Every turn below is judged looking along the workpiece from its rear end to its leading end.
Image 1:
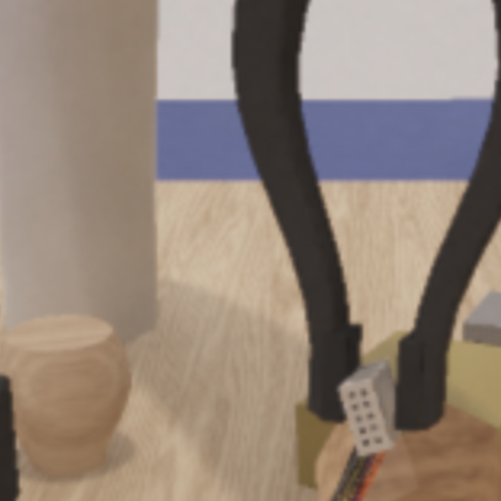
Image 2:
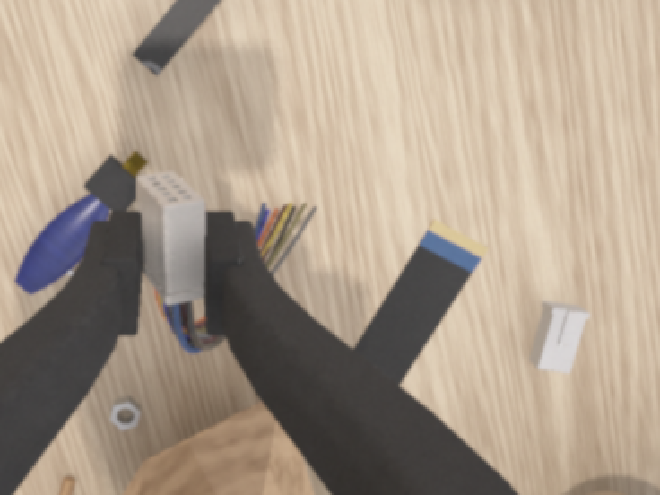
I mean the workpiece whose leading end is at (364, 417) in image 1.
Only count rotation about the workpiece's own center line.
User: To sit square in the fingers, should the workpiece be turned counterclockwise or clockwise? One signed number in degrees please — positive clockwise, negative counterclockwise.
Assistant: -19.8
